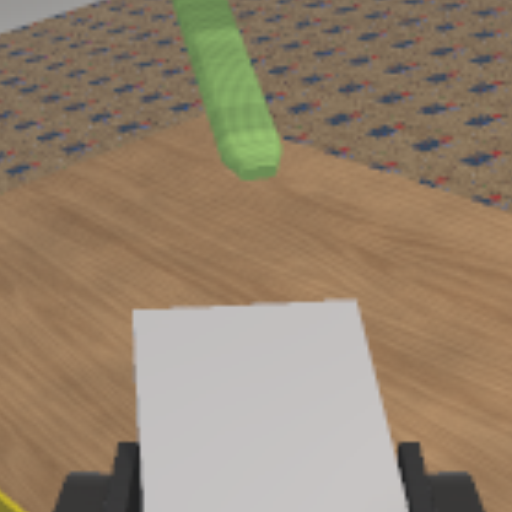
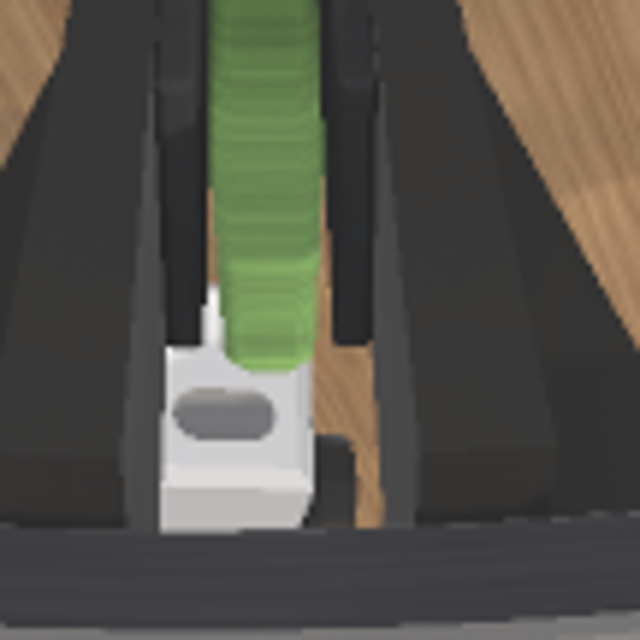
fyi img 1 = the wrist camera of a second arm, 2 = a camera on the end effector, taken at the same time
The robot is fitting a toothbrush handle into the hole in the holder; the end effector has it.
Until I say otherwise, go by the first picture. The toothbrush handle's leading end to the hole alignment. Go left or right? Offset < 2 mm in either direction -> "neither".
Left
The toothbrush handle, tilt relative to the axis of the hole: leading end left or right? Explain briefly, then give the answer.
Leading end at [258, 172]
30 mm back along its center line: [213, 40]
If it were straight, that would be at [236, 52]
The difference has a component of 20.7 px left
At about 6.67 px/mm, that's 20.7 / 6.67 = 3.1 mm
Its rear end leans asin(3.1 / 30) = 6° that way, so its leading end points right
Answer: Right
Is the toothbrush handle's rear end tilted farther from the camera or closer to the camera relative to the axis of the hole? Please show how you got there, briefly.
Leading end at [258, 172]
30 mm back along its center line: [213, 40]
If it were straight, that would be at [236, 52]
The difference has a component of 16.4 px closer to the camera
At about 5.66 px/mm, that's 16.4 / 5.66 = 2.9 mm
Its rear end leans asin(2.9 / 30) = 6° that way, so its leading end points farther from the camera
Answer: Closer
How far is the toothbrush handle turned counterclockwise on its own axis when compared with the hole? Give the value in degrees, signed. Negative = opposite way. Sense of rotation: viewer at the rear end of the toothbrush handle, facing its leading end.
-1
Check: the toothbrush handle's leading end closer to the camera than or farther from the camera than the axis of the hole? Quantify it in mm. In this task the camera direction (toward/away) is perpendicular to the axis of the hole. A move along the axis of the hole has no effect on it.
Closer, 4.9 mm
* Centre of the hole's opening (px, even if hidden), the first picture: [267, 343]
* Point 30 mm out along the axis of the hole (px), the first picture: [241, 187]
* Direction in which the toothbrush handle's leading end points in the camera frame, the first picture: [0.23, 0.62, -0.75]
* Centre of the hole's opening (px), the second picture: [224, 414]
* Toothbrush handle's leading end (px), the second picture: [269, 361]
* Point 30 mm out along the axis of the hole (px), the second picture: [255, 295]
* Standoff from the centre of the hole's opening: 26.1 mm
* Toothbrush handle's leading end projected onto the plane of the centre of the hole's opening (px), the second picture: [240, 458]
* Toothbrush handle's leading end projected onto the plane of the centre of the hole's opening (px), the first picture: [283, 310]
